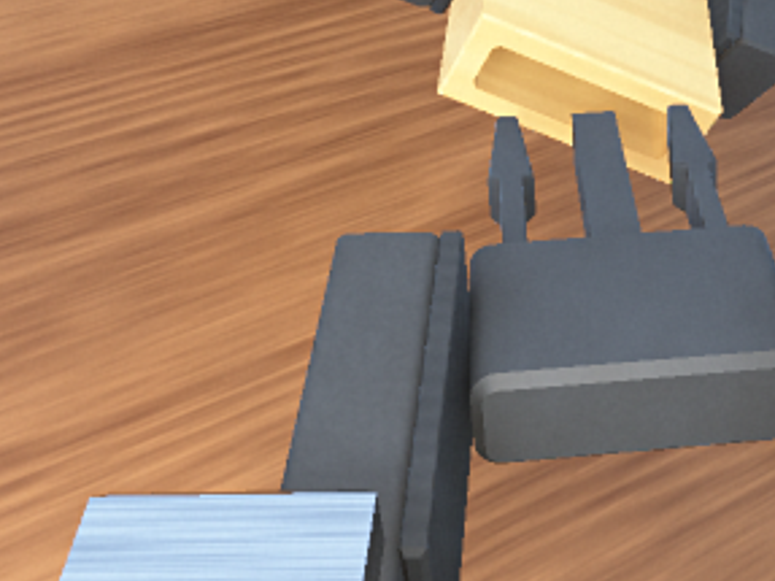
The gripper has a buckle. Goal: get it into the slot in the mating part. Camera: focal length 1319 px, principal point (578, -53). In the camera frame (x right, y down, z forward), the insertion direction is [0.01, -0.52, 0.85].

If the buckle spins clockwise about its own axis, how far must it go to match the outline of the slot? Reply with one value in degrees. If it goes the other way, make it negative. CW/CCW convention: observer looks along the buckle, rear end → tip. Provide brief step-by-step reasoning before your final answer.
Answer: Across its tip, its midline runs from (497, 141) to (688, 127)
Matched to the slot, that would run from (506, 99) to (677, 167)
So it's rolled about 28° counterclockwise
Answer: 28

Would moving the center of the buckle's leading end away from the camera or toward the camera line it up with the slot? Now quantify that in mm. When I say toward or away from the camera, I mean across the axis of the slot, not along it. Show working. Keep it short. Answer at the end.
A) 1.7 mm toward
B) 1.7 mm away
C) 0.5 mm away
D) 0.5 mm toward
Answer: Tip at (593, 134), slot at (580, 104)
Gap along the axis ≈ 3.5 mm
Pushed straight in, it lands at (593, 115)
Its miss has a component of 10.9 px away from the camera
Scale that way ≈ 6.58 px/mm
Offset = 10.9 / 6.58 = 1.7 mm
Answer: A

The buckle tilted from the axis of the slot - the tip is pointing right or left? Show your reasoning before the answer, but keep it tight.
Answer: Tip at (593, 134)
30 mm back along its center line: (621, 284)
If it were straight, that would be at (594, 330)
The difference has a component of 26.4 px right
At about 10.25 px/mm, that's 26.4 / 10.25 = 2.6 mm
Its rear end leans asin(2.6 / 30) = 5° that way, so its tip points left
Answer: Left

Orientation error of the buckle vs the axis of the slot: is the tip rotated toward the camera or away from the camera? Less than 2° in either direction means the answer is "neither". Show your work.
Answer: If it were straight, the buckle would be seen about 40° from end-on
It's seen about 29° from end-on
Its rear end leans 40 - 29 = 11° toward the camera, so its tip points away from the camera
Answer: Away
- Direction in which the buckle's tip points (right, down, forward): [-0.08, -0.35, 0.93]
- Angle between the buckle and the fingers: 12°
